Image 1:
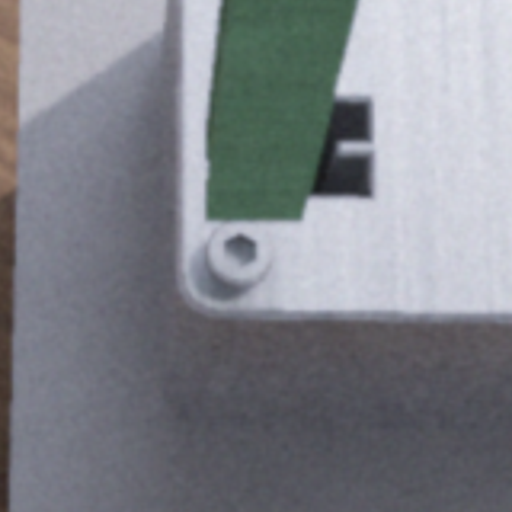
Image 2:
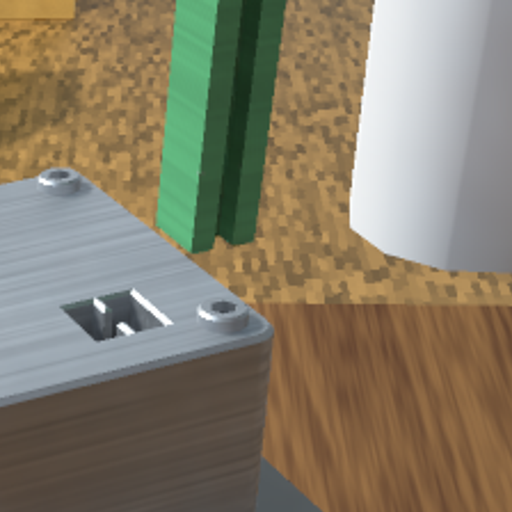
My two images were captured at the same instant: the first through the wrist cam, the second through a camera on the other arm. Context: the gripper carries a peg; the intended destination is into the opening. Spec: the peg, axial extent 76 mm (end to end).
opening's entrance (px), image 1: (317, 146)
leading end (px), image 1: (252, 177)
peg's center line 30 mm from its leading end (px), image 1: (277, 39)
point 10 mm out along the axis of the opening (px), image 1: (329, 102)
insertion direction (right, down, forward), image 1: [0.00, 0.33, 0.94]
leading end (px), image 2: (204, 236)
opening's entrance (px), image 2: (115, 314)
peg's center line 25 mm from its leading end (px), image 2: (228, 17)
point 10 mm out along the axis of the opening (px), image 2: (117, 239)
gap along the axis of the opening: 11.6 mm
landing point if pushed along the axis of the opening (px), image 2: (198, 325)
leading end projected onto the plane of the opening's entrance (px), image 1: (243, 224)
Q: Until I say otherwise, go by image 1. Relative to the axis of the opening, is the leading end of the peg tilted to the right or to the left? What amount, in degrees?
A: 0 deg
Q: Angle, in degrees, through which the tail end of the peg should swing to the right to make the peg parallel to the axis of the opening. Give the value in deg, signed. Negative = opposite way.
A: 0
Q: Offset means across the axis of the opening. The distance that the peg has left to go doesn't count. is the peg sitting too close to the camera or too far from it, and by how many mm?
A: too close to the camera, 9.0 mm
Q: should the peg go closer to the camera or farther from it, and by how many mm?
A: farther from the camera, 9.0 mm
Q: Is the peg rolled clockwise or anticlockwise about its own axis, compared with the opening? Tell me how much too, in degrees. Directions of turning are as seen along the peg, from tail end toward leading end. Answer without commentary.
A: 0 deg
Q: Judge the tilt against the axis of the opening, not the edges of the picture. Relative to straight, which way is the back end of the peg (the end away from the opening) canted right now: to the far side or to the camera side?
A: Camera side
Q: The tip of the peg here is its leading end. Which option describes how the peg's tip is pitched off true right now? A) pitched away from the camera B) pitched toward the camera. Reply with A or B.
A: A
